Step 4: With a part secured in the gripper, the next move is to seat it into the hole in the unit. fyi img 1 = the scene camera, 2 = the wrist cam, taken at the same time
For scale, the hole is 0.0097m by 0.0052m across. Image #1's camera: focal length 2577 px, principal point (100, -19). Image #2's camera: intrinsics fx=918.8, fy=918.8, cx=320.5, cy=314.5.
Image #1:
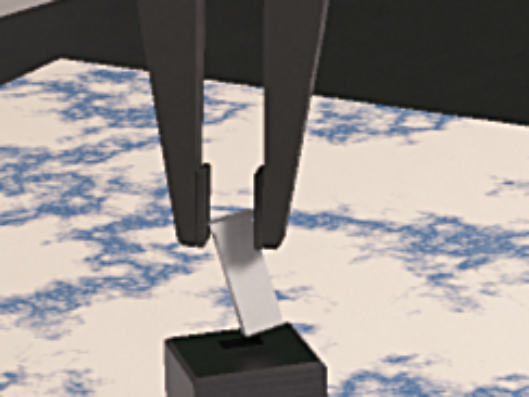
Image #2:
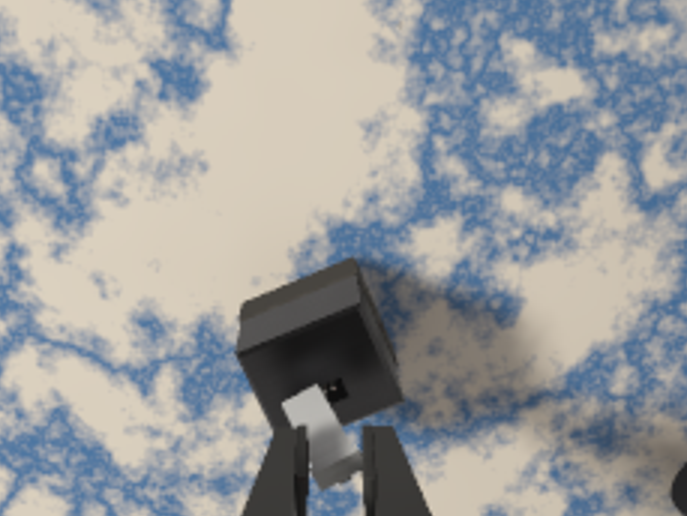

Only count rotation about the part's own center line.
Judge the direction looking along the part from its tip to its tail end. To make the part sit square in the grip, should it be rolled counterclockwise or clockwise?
Counterclockwise

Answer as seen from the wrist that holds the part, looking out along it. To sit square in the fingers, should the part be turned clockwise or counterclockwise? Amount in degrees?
Clockwise, 21.1°
